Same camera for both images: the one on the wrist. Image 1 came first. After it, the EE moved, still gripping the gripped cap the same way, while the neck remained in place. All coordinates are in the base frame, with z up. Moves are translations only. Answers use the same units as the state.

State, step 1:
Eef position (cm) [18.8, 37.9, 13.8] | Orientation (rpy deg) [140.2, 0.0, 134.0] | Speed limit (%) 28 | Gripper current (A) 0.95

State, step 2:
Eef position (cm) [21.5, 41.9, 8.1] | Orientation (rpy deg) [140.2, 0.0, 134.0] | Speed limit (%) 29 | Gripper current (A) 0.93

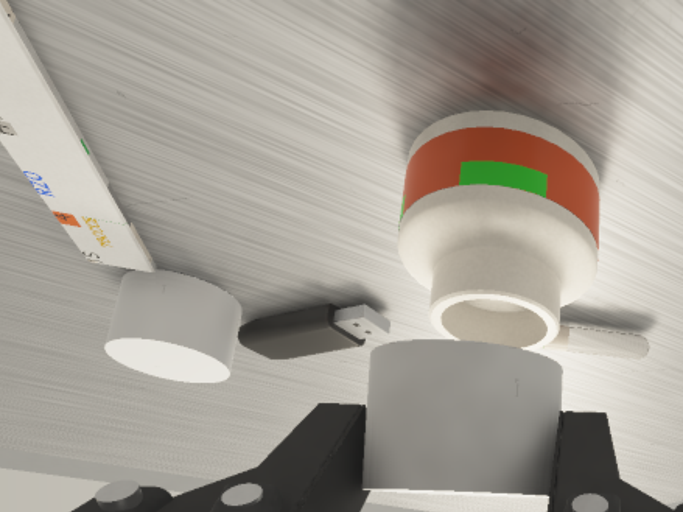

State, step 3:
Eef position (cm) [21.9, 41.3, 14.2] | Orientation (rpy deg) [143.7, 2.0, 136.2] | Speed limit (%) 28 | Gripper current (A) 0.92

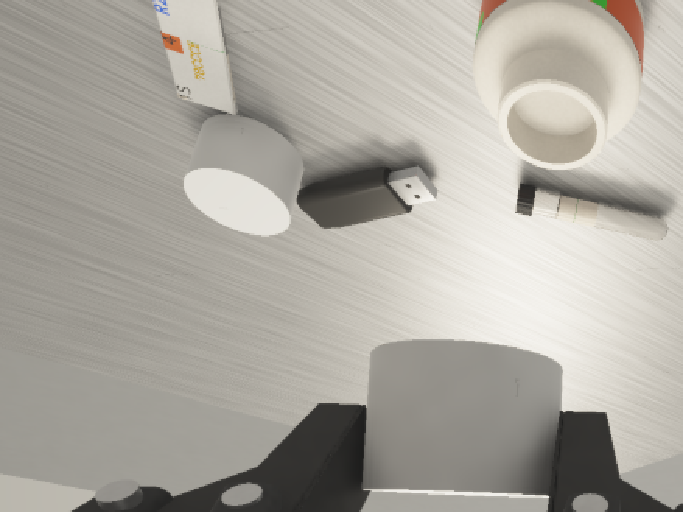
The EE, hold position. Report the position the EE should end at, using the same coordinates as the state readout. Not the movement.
[21.9, 41.3, 14.2]

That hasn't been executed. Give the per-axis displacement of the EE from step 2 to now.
[0.4, -0.6, 6.1]

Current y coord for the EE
41.3
